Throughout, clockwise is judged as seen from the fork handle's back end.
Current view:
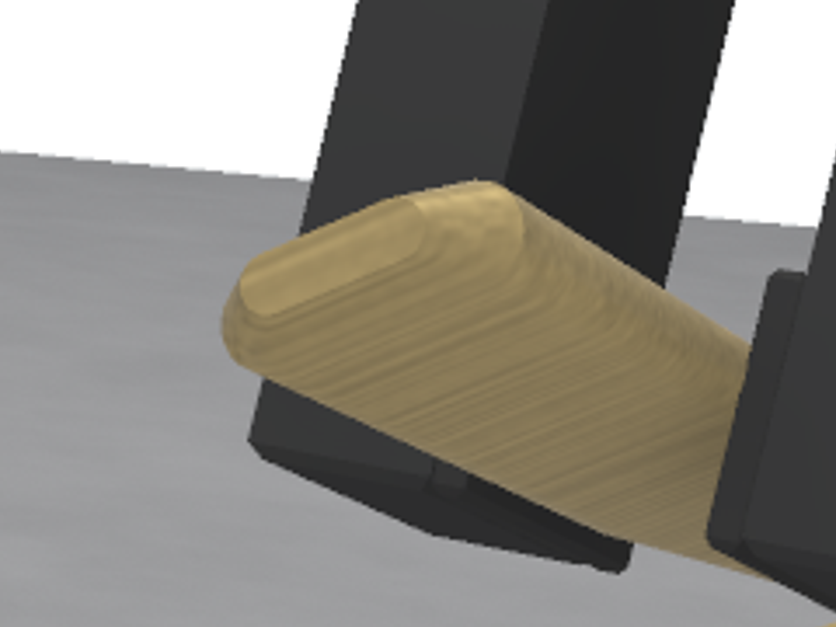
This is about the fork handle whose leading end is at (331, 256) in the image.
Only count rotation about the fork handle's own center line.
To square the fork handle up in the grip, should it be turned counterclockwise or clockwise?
Counterclockwise
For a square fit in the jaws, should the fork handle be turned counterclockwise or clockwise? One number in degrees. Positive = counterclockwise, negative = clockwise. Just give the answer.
+31.3
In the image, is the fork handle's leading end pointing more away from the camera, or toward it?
Toward
